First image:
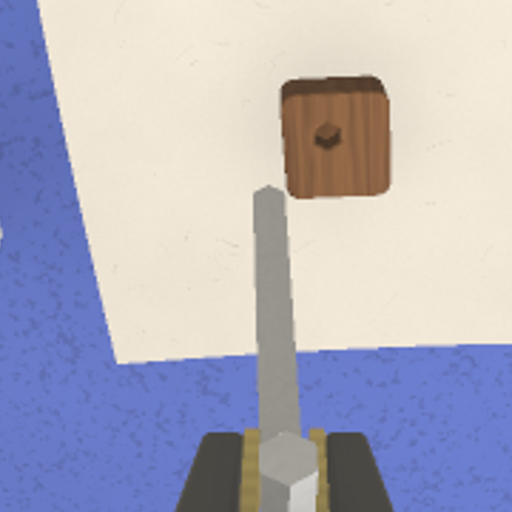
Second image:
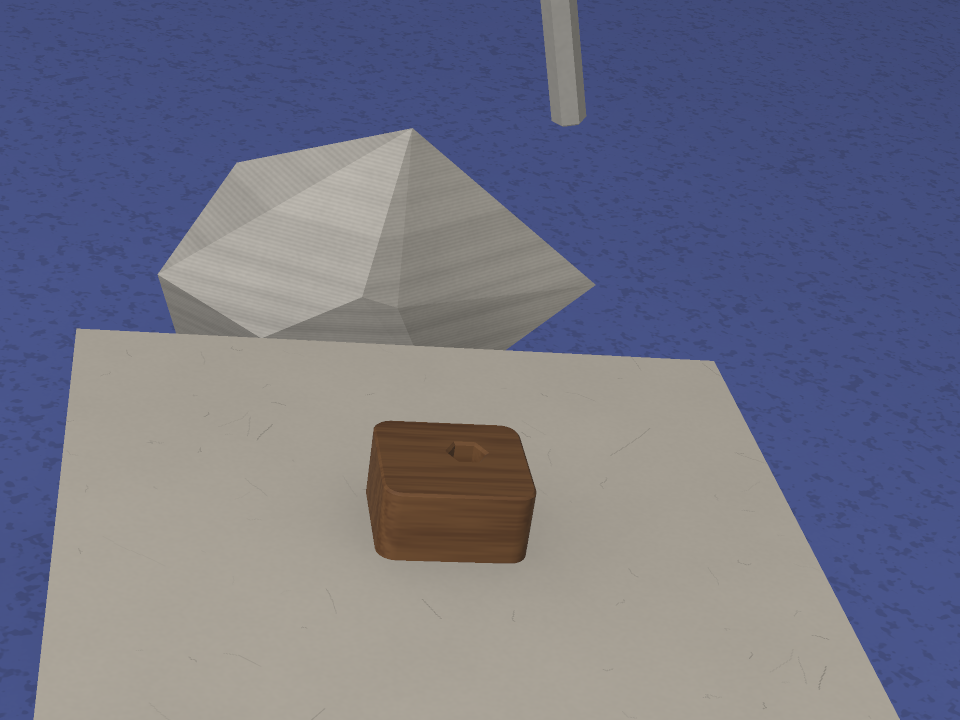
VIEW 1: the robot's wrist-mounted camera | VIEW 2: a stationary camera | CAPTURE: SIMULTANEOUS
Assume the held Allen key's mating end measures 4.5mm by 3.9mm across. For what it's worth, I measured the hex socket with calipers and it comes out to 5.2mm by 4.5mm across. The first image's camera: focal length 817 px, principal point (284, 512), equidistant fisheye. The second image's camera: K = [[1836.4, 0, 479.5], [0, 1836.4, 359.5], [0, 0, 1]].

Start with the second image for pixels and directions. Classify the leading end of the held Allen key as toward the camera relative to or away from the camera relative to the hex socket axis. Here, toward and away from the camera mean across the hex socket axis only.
Away
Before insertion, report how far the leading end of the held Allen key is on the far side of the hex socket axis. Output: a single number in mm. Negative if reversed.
10.4
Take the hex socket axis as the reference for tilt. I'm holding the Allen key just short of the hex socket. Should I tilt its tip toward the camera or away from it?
Toward the camera.
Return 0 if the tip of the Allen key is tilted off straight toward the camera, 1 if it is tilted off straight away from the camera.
1
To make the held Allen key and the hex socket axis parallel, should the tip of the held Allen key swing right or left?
Left
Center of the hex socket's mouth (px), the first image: (326, 136)
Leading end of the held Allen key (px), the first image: (268, 198)
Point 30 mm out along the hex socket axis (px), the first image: (336, 206)
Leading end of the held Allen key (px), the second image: (569, 120)
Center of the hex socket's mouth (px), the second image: (467, 451)
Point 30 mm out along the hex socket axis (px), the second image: (497, 250)
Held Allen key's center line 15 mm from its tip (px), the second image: (559, 9)
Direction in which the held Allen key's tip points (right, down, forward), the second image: [0.11, 0.85, 0.52]
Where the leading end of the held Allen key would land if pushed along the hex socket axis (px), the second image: (519, 421)
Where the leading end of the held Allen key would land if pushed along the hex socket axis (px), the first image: (273, 93)
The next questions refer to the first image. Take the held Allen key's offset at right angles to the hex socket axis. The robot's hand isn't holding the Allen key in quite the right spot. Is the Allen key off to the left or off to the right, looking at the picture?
It's off to the left.
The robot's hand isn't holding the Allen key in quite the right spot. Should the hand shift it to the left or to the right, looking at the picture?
It should shift it to the right.
